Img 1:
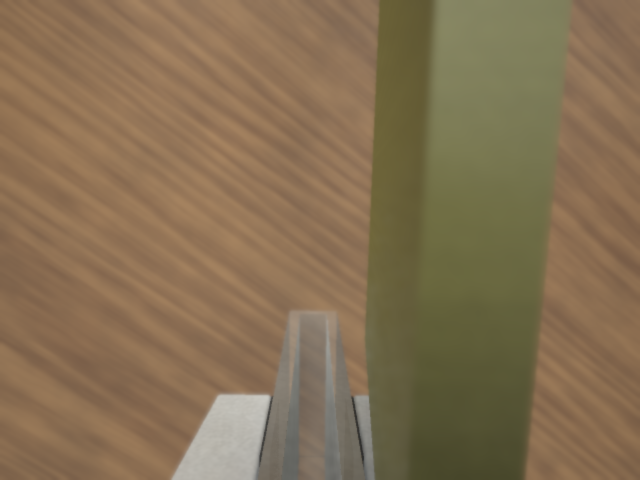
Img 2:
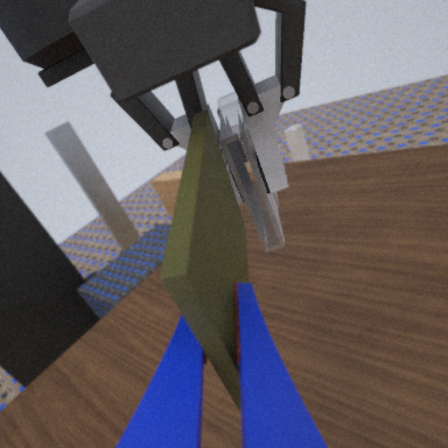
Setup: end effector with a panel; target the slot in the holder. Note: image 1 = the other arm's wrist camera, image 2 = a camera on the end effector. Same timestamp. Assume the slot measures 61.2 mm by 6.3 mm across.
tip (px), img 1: [393, 428]
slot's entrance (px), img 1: [312, 371]
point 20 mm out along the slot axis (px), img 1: [313, 251]
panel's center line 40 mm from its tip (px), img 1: [411, 98]
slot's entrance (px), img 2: [256, 199]
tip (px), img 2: [223, 177]
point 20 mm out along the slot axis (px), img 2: [259, 223]
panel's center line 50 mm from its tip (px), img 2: [221, 247]
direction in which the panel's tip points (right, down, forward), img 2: [0.02, -0.68, 0.74]
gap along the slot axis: 0.5 mm
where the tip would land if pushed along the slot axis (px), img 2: [223, 177]
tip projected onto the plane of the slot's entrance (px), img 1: [393, 432]
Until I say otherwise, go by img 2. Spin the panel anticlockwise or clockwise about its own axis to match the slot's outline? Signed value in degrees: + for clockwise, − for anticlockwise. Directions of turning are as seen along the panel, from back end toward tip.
-5
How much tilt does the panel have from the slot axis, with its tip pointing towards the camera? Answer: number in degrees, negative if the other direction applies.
1
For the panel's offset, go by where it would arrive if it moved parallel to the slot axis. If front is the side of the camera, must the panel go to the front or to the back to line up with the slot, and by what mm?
To the back, 13.3 mm.
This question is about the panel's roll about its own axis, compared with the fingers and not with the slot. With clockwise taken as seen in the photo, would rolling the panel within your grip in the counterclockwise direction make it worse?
Yes
